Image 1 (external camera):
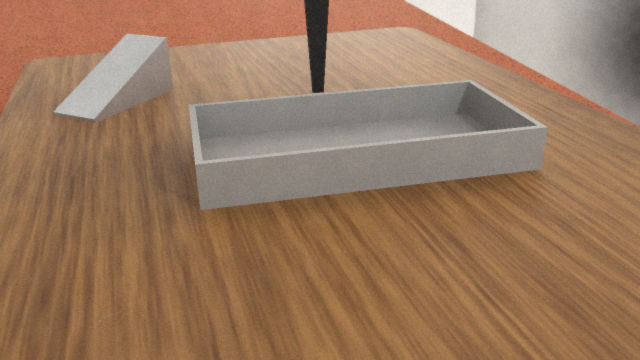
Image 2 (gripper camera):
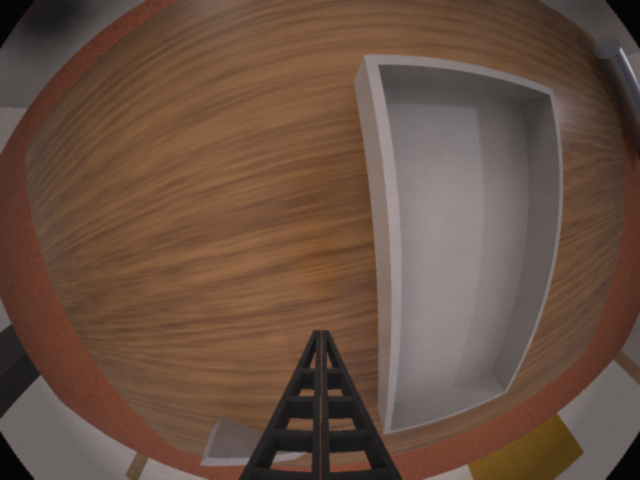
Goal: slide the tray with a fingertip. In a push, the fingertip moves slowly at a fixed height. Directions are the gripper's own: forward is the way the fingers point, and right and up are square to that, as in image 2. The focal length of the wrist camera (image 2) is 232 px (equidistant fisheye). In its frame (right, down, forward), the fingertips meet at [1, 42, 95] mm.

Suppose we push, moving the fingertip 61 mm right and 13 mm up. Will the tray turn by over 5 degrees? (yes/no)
no

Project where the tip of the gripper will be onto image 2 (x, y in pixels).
[453, 305]
